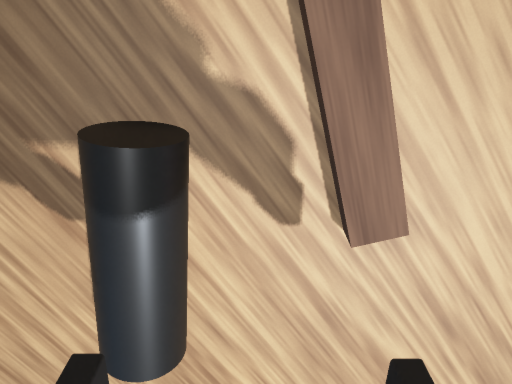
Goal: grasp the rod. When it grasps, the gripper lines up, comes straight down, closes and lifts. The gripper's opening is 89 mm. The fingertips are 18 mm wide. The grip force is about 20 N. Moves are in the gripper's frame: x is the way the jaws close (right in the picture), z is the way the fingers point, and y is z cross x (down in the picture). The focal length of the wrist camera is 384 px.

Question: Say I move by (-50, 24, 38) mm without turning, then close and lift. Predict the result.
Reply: It slips out as the fingers close.
